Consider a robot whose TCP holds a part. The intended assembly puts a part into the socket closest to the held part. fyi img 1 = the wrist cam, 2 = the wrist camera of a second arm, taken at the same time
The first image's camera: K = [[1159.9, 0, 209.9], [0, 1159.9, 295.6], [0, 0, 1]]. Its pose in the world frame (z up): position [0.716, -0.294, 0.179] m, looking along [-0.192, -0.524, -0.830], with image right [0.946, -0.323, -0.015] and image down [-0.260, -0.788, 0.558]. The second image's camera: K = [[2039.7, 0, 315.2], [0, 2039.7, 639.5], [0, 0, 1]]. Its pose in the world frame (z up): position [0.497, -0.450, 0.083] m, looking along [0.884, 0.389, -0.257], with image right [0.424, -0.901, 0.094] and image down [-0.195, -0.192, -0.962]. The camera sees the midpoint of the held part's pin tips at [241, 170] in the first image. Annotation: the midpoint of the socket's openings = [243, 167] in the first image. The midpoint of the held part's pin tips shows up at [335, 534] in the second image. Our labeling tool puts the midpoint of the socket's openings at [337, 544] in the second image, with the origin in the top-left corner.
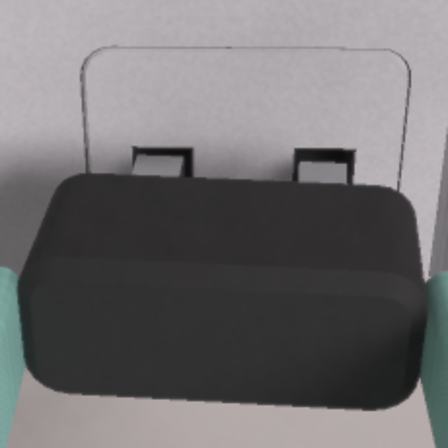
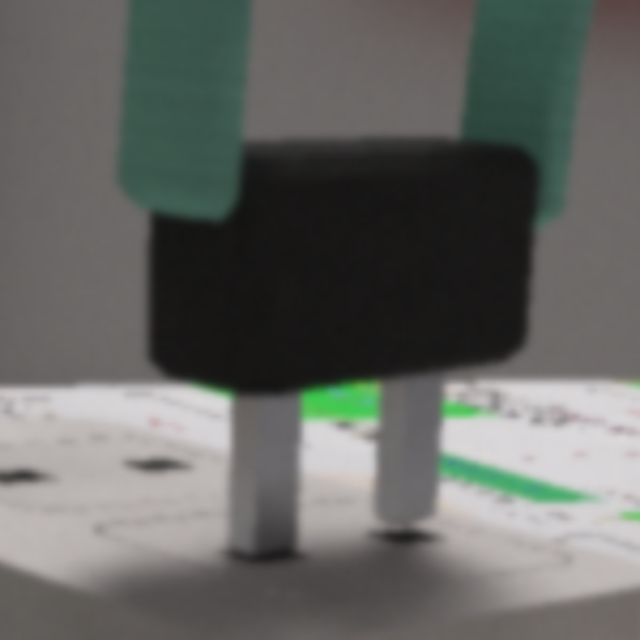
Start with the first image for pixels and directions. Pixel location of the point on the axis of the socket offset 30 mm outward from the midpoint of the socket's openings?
[245, 288]
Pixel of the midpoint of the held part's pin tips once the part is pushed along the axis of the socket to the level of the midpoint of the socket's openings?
[241, 166]
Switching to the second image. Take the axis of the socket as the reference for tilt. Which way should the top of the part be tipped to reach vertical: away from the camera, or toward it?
away
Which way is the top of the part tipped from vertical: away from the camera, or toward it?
toward
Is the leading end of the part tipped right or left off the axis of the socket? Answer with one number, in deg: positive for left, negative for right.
-2.8
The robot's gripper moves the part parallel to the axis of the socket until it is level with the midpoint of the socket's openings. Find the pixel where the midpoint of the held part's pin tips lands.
[334, 544]
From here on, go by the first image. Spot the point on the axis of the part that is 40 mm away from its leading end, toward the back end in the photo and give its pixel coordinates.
[218, 342]
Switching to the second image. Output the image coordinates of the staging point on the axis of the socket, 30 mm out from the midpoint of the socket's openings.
[365, 262]
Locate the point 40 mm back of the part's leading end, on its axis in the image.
[354, 151]
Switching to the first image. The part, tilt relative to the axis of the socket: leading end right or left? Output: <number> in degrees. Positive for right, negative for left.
4.0
